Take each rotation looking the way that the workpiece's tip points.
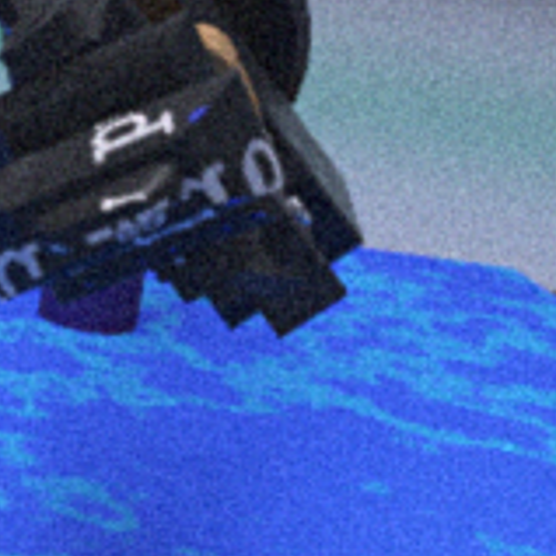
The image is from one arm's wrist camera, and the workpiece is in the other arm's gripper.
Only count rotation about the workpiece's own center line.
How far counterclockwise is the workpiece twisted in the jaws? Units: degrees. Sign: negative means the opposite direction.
12

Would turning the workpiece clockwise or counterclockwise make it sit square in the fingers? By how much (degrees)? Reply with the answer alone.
12° clockwise
